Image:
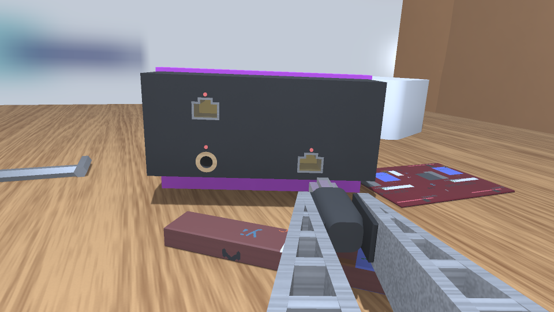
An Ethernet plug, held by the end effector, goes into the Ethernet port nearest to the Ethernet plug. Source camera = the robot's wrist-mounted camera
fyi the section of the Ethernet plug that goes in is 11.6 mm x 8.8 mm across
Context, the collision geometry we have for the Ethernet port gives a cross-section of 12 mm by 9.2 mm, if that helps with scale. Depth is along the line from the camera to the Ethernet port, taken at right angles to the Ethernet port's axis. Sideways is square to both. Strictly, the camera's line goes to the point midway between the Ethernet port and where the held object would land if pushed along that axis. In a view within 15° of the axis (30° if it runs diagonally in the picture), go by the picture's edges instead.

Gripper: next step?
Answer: It's lined up and straight, so push it straight in.
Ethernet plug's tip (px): (321, 189)
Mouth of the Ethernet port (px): (310, 164)
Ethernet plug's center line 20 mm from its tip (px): (330, 207)
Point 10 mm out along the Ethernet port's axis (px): (312, 170)
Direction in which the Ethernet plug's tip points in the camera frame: [-0.06, -0.28, 0.96]
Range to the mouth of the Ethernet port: 18.9 cm
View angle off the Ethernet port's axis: 18.6 degrees
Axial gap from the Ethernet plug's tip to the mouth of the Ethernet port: 37.0 mm
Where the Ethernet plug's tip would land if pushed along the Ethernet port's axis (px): (310, 164)
